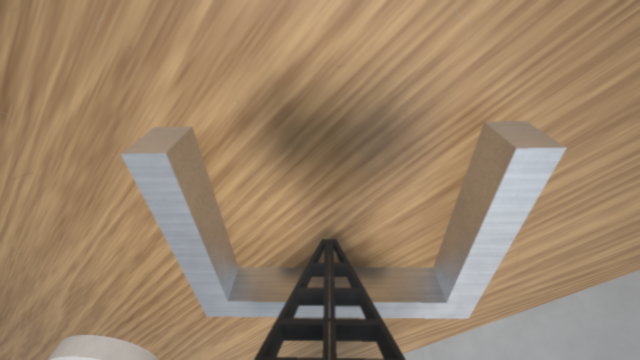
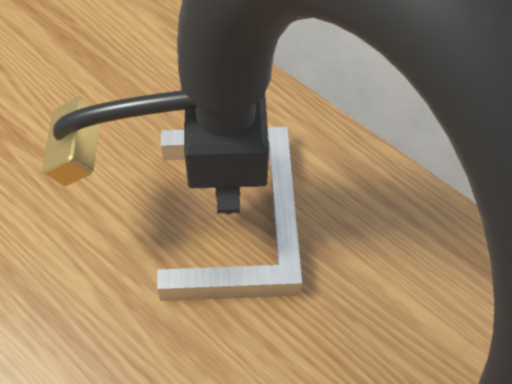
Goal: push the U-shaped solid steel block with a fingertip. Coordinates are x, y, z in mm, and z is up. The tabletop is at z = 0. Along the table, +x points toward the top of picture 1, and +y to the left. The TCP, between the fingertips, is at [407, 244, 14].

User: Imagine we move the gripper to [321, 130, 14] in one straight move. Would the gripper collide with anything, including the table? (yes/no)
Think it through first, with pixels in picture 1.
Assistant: Path of the gripper's tip: [328, 241] to [489, 328]
Height above the table: 14 mm to 14 mm
After 60 mm, a finger hits the U-shaped solid steel block at [420, 302].
Answer: yes
